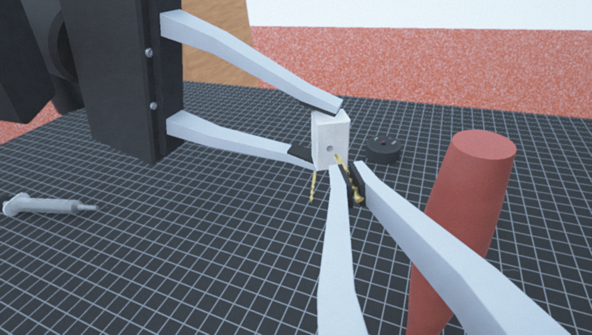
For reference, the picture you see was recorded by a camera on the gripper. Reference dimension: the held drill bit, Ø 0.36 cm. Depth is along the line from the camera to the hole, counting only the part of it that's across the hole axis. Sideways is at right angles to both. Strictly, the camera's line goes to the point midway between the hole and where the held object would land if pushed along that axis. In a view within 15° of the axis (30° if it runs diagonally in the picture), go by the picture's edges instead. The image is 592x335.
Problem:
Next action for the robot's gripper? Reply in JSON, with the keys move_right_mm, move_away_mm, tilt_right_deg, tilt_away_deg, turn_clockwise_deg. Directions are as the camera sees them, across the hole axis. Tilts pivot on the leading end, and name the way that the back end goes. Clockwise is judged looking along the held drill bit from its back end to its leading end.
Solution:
{"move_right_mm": -1.7, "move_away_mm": -3.4, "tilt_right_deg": -1, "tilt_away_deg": 12, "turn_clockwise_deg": 0}
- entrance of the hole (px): (330, 148)
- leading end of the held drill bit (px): (337, 156)
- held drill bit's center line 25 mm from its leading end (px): (346, 174)
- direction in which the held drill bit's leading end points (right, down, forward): [-0.05, -0.37, 0.93]
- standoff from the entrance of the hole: 5 mm
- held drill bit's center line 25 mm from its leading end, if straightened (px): (349, 183)
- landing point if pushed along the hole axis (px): (335, 152)
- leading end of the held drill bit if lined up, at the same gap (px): (331, 153)
